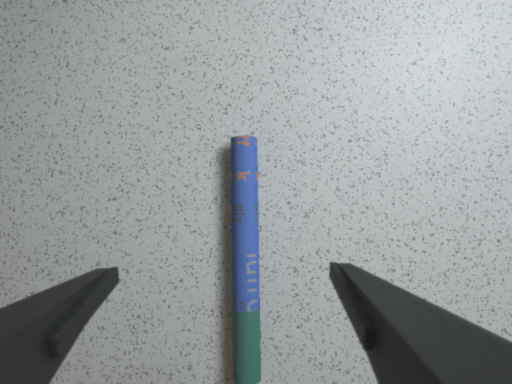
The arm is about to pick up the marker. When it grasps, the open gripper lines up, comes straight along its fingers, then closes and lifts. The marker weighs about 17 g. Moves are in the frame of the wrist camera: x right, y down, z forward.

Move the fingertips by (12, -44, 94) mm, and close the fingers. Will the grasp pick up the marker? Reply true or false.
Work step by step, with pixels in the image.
Open fingertips: (199, 161) and (319, 159)
Their height above the table: 20 mm
Way in: clear.
Between the pads: nothing. They close 3 mm short of it.
Answer: false
